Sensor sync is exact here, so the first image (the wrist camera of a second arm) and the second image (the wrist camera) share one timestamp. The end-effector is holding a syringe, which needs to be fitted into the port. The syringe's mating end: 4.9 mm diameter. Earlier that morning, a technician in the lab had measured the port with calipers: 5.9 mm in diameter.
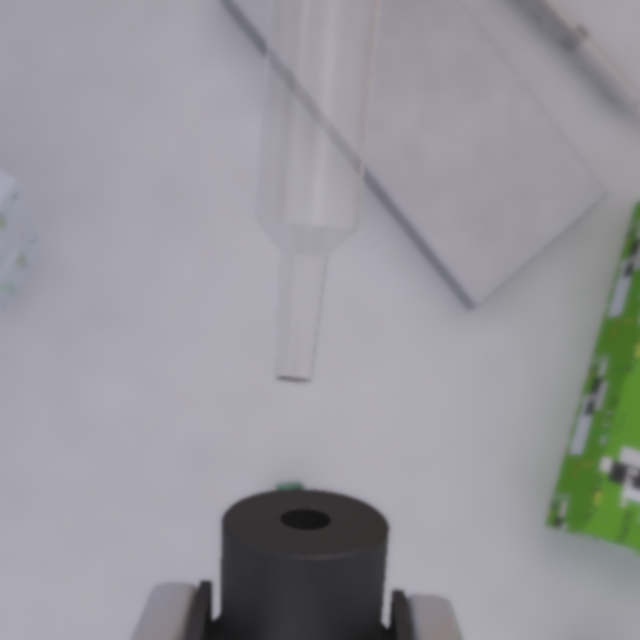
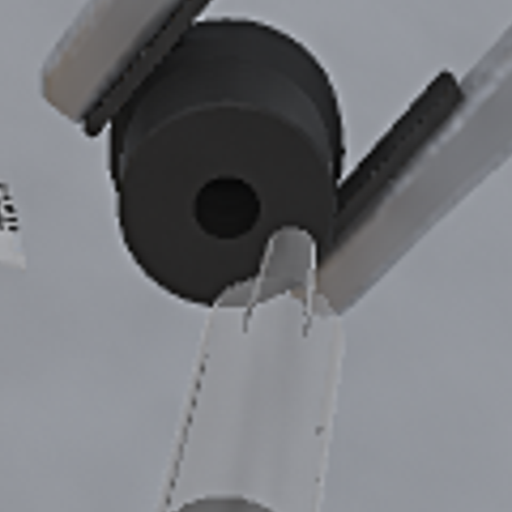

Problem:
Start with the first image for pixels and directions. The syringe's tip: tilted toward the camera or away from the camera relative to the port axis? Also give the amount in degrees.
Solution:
Toward, 8 deg
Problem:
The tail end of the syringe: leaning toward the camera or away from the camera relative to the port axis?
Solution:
Away
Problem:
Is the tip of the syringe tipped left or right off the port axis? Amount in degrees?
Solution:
Left, 2 deg
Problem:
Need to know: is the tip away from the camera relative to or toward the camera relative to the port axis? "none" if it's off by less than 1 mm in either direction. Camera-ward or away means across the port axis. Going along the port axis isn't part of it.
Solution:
Toward
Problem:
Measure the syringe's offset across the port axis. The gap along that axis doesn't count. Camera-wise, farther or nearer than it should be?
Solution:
Nearer
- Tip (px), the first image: (293, 379)
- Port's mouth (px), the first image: (305, 519)
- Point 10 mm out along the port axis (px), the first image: (309, 438)
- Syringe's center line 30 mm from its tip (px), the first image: (318, 77)
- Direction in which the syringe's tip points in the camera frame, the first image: [-0.09, 0.97, 0.23]
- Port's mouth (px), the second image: (226, 208)
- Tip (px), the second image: (292, 249)
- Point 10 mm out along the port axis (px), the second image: (227, 248)
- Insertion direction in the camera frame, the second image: [0.02, -0.41, 0.91]
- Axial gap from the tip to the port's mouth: 18.4 mm
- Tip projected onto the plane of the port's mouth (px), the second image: (285, 175)
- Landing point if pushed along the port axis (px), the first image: (286, 539)
